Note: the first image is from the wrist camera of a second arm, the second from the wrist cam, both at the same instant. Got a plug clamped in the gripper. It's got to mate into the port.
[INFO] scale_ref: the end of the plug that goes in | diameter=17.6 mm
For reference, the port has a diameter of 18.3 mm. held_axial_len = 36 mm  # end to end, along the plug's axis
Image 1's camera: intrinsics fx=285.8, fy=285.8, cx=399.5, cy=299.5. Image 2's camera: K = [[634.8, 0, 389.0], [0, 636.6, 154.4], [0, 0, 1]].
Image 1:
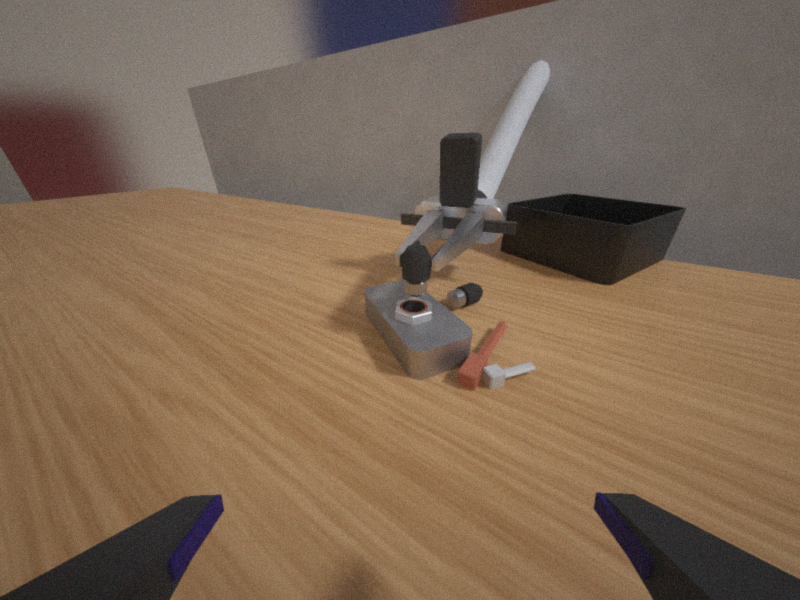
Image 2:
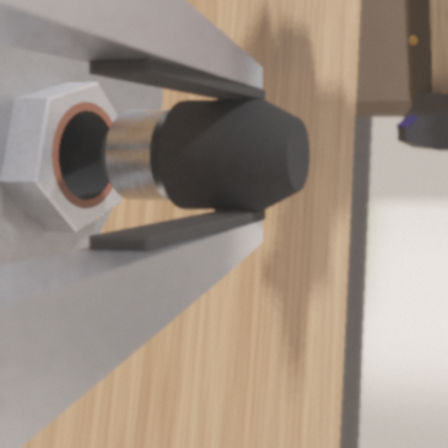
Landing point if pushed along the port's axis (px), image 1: [415, 304]
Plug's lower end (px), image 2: [120, 154]
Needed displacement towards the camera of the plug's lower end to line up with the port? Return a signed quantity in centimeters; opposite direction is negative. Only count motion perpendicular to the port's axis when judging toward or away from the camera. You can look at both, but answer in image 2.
-0.39
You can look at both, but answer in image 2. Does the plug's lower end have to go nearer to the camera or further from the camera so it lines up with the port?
Further
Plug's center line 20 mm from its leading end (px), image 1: [416, 268]
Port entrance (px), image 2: [88, 155]
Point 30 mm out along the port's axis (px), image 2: [226, 155]
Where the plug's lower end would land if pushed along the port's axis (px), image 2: [76, 154]
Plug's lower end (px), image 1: [415, 293]
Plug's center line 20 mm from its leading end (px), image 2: [216, 154]
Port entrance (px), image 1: [413, 306]
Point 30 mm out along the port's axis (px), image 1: [414, 270]
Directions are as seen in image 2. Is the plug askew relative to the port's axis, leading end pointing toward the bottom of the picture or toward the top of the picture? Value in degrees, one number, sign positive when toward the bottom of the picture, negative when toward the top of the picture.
0.0
